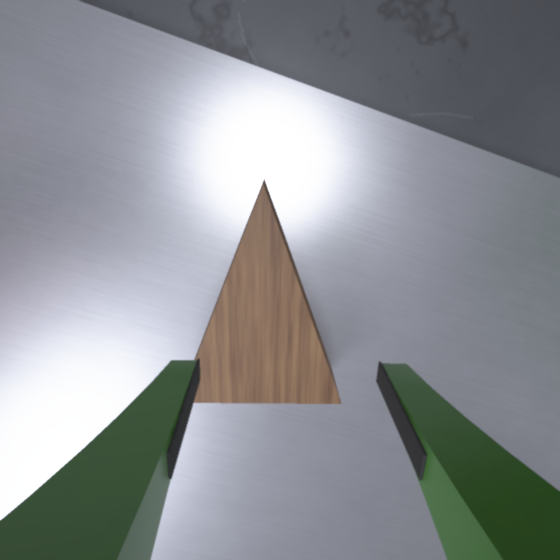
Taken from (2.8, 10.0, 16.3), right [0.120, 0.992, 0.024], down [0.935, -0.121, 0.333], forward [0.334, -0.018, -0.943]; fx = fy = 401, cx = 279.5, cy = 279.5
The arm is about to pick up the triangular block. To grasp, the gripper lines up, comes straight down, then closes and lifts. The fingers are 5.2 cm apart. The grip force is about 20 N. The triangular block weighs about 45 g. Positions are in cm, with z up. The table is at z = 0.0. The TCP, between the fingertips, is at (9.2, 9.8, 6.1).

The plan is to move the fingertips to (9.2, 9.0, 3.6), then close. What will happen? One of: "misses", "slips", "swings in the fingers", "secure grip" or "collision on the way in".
misses

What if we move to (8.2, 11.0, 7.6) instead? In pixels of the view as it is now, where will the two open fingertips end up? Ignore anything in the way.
(233, 362) and (441, 365)

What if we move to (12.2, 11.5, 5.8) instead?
(272, 438) and (431, 440)

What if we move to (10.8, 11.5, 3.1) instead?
(266, 355) and (403, 357)

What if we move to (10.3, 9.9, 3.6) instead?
(221, 357) and (365, 359)
